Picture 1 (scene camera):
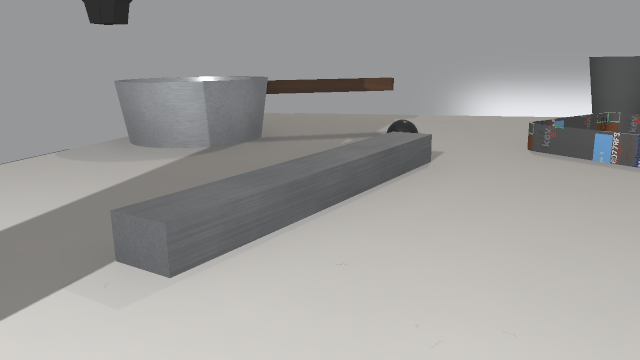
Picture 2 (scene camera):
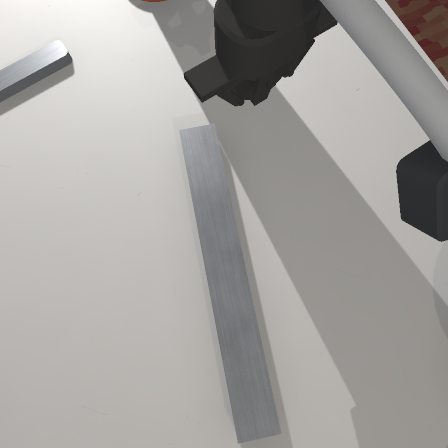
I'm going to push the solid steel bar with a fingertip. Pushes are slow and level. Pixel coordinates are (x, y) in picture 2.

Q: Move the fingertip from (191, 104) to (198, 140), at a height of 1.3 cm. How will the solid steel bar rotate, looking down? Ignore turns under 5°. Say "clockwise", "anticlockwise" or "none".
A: none
